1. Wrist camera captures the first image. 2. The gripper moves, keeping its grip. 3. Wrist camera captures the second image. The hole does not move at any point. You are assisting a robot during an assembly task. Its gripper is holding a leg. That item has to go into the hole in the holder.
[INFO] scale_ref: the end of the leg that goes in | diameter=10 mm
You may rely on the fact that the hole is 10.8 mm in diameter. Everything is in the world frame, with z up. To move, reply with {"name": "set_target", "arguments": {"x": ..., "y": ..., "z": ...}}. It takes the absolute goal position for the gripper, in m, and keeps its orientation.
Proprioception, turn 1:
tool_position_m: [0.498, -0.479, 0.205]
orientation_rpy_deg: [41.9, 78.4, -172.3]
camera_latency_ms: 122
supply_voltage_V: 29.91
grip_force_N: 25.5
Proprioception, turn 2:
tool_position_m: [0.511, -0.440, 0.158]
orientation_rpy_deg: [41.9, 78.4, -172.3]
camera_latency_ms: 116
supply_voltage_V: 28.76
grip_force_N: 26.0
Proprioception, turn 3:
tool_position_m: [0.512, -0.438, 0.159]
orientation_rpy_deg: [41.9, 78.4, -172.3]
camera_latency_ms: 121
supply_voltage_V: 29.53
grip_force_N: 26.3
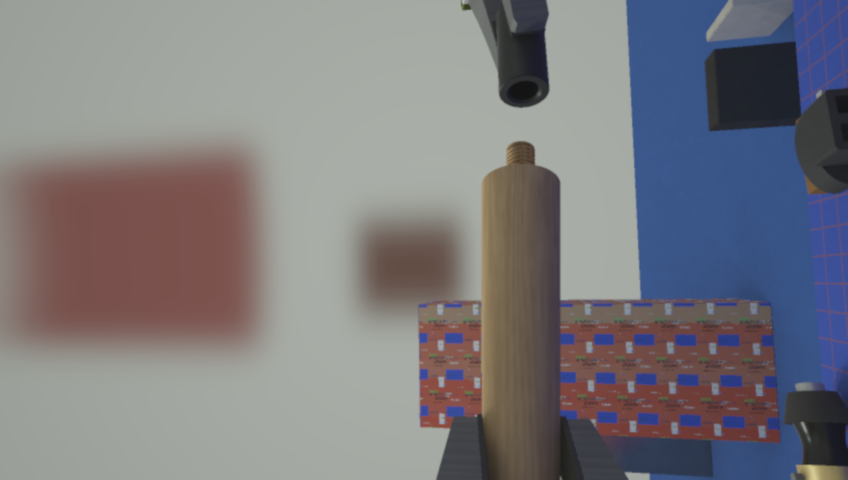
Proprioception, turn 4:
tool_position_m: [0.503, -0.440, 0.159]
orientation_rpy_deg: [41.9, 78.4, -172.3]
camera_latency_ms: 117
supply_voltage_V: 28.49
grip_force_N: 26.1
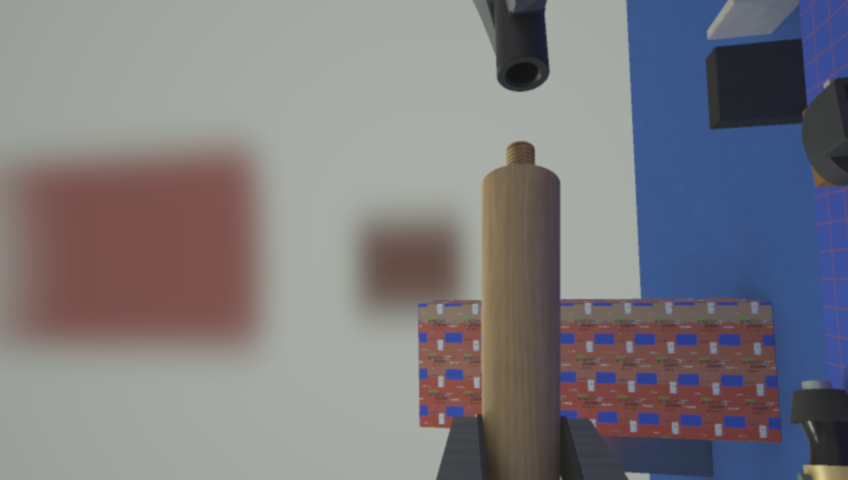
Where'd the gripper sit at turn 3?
[0.512, -0.438, 0.159]
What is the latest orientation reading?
[41.9, 78.4, -172.3]
